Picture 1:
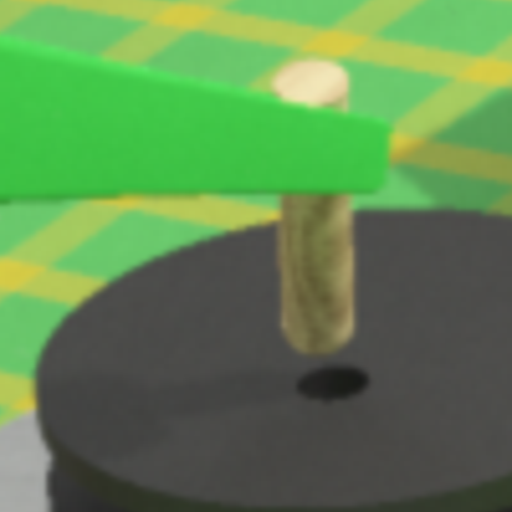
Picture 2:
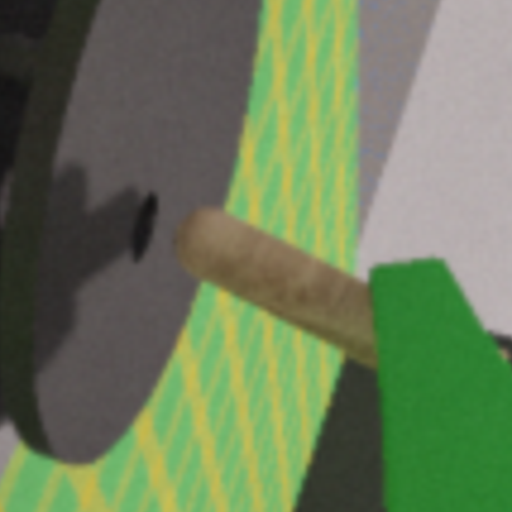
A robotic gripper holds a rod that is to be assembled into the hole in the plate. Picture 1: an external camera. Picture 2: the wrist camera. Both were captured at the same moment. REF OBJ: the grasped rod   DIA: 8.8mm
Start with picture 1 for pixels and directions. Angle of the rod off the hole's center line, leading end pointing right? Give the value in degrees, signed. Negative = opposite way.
-3

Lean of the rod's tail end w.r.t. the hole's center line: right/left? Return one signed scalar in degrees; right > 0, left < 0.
3
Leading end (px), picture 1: [318, 347]
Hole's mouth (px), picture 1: [333, 383]
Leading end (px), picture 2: [178, 227]

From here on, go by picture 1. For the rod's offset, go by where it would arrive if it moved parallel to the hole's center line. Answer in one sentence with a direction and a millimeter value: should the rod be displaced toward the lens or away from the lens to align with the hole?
It should be displaced 1.2 mm toward the lens.

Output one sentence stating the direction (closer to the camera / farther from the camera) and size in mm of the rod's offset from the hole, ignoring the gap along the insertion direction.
The rod is 1.2 mm farther from the camera.
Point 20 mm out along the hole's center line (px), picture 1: [318, 238]
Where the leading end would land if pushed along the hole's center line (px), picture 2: [143, 218]

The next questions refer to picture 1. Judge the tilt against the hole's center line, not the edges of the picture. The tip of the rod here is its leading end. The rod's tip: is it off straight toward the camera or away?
Away, by 14°.

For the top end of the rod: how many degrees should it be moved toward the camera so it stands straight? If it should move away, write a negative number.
-14°

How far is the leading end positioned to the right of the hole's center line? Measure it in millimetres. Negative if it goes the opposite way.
-1.3
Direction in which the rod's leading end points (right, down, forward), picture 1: [-0.01, 0.80, 0.61]
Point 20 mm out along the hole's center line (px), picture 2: [299, 266]
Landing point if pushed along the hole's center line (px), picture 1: [322, 379]
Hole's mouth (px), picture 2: [144, 227]
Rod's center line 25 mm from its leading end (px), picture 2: [363, 321]
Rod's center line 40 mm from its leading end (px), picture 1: [311, 91]

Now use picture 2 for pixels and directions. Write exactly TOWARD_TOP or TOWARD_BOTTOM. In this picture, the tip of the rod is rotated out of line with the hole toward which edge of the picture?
TOWARD_TOP
